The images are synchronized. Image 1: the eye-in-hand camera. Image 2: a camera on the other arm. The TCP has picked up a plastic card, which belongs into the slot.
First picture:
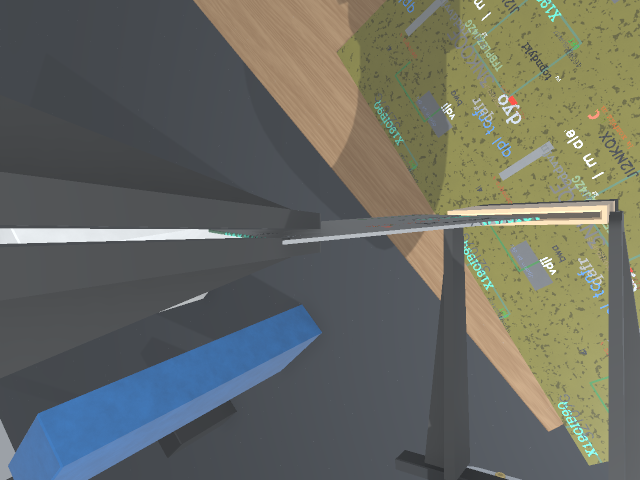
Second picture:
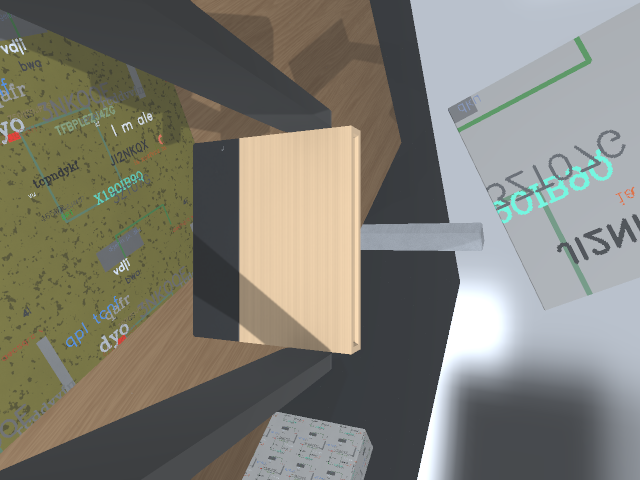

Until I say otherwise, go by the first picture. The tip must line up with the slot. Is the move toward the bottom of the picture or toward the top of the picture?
down

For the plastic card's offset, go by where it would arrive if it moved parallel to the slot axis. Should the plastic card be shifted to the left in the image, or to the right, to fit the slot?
It should be shifted to the right.

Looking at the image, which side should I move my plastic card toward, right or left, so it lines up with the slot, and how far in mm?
Right, 8.6 mm

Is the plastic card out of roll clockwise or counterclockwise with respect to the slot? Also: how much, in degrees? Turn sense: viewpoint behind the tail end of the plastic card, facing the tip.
clockwise, 1 degree

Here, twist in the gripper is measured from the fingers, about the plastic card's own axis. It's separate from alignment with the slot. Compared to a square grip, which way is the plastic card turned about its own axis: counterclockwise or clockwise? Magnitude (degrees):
clockwise, 3 degrees

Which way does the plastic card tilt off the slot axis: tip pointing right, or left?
right
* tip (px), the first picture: (470, 216)
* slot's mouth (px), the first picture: (520, 216)
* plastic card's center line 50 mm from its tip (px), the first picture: (352, 226)
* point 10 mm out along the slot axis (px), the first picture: (513, 218)
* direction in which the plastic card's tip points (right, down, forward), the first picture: [0.87, -0.08, 0.49]
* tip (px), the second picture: (493, 205)
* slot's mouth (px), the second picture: (356, 239)
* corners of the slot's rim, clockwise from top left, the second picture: (354, 137), (357, 138), (357, 341), (354, 342)
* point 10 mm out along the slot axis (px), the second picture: (392, 239)
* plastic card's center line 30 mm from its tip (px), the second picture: (627, 145)
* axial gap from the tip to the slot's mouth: 34.5 mm
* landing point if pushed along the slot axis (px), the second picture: (359, 209)
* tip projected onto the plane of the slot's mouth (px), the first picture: (498, 210)
